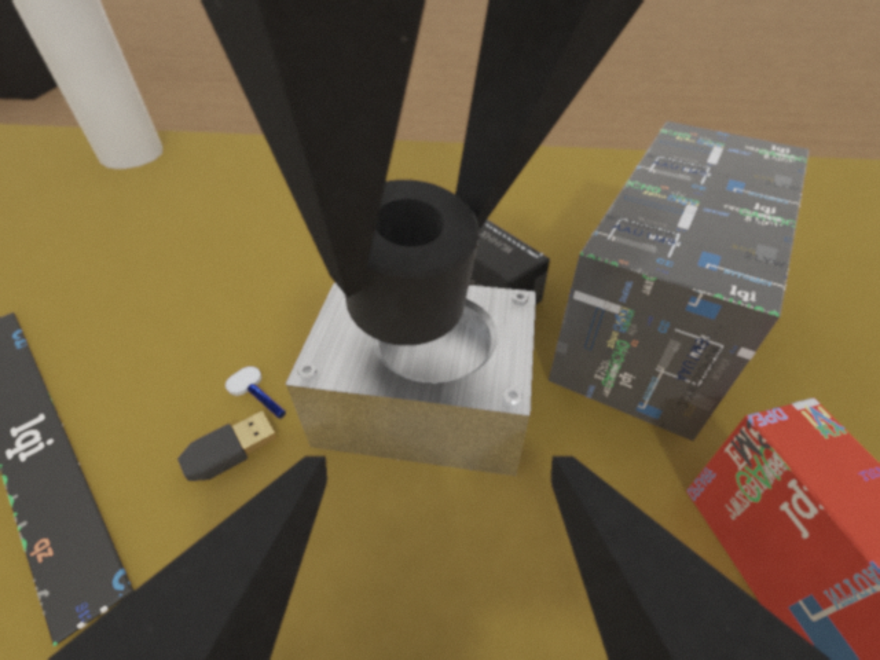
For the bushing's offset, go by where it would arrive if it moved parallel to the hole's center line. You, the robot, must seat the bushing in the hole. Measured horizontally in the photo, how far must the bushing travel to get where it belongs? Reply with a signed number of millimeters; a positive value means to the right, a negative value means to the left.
+9.2 mm
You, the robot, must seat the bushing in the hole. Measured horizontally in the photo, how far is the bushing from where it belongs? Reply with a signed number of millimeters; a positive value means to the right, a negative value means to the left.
-9.2 mm
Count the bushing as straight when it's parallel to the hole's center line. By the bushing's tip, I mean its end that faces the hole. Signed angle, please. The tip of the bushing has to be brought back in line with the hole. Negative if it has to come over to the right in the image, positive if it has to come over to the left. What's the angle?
-5°
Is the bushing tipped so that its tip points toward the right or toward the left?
Its tip points toward the left.
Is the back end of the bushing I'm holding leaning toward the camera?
Yes.
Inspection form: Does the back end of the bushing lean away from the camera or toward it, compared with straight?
The back end leans 9° toward the camera.
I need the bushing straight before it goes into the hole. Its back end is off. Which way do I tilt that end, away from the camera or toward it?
Away from the camera.
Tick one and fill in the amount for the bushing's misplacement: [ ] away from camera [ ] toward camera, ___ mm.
Away from camera, 2.7 mm
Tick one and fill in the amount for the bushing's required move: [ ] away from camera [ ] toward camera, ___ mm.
Toward camera, 2.7 mm
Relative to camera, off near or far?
Far
